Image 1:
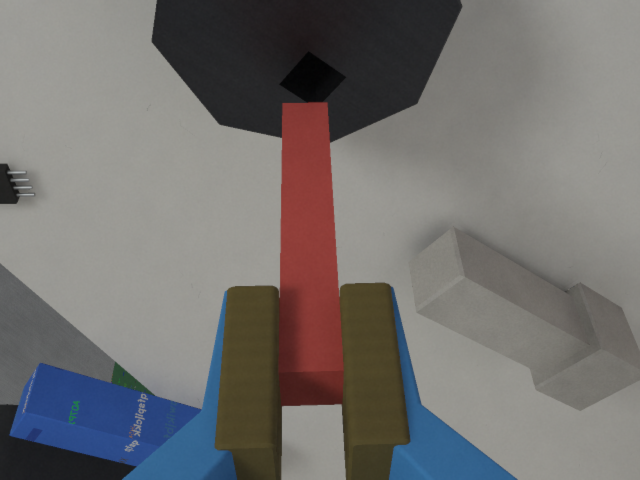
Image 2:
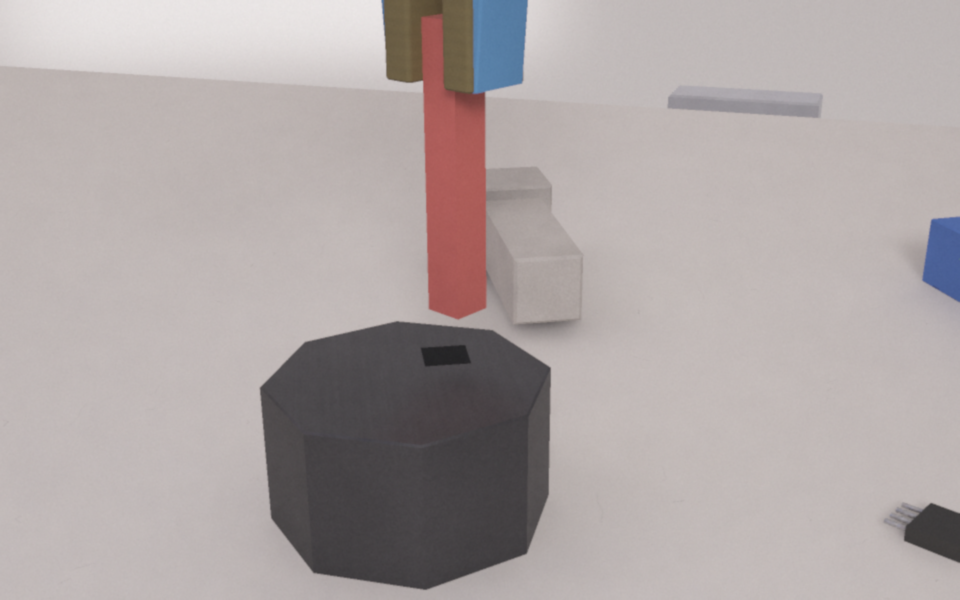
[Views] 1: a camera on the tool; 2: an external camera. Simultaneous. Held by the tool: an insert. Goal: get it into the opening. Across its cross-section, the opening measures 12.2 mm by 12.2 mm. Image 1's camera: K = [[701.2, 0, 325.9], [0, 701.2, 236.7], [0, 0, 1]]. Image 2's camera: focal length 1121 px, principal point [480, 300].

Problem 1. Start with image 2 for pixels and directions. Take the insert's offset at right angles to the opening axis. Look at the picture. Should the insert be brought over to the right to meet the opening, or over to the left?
left
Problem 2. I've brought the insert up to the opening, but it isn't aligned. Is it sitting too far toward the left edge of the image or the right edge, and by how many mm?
The right edge, 3 mm
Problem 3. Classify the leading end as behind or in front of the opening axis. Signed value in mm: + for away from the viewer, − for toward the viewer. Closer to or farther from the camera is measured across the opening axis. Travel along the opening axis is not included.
0
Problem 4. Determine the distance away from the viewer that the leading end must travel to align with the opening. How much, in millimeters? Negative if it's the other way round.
0
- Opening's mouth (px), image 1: [312, 80]
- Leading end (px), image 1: [305, 121]
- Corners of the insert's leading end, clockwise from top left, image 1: [282, 103], [327, 102], [327, 138], [284, 138]
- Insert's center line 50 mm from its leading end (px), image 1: [309, 277]
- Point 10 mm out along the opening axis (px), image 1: [313, 104]
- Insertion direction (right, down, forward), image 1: [-0.03, -0.72, 0.69]
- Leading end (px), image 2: [457, 308]
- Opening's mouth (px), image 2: [445, 355]
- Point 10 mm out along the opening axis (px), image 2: [444, 320]
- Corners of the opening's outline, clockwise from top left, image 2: [420, 347], [465, 344], [471, 363], [424, 366]
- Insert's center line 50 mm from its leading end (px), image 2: [454, 119]
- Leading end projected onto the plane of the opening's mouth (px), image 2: [458, 354]
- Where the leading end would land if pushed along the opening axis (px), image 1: [304, 89]
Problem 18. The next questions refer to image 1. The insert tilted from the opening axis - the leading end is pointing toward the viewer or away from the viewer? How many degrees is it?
0°
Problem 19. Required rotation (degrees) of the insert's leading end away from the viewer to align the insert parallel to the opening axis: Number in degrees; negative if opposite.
0
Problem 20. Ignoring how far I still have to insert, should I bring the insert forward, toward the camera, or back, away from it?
I should bring it forward.
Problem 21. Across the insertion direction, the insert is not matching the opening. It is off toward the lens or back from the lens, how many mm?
Back from the lens, 3 mm.
